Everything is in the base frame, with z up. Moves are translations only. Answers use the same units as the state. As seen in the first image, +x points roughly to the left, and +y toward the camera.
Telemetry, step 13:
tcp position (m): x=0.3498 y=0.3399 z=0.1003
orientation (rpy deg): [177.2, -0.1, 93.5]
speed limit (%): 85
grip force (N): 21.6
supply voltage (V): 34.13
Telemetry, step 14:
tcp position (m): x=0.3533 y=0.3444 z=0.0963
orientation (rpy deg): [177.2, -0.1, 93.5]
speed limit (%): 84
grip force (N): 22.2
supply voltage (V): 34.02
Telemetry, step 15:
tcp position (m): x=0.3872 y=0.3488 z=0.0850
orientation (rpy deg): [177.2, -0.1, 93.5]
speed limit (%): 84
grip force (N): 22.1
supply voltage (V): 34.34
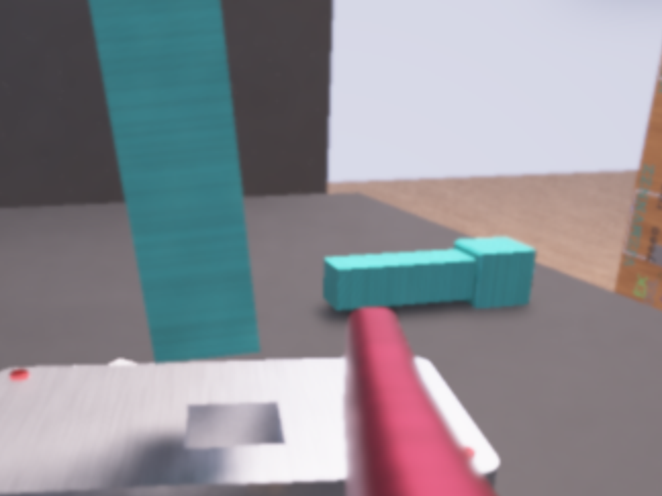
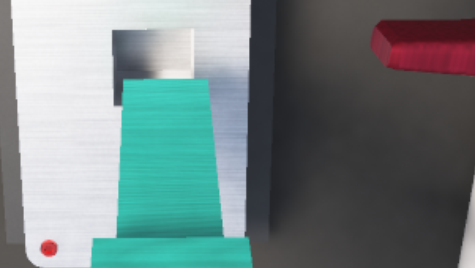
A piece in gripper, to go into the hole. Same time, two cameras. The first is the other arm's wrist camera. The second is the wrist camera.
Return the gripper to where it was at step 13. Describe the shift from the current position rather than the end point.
x=-0.0374 y=-0.0089 z=0.0153
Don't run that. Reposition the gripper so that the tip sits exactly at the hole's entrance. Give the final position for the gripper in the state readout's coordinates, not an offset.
x=0.3832 y=0.3461 z=0.0674
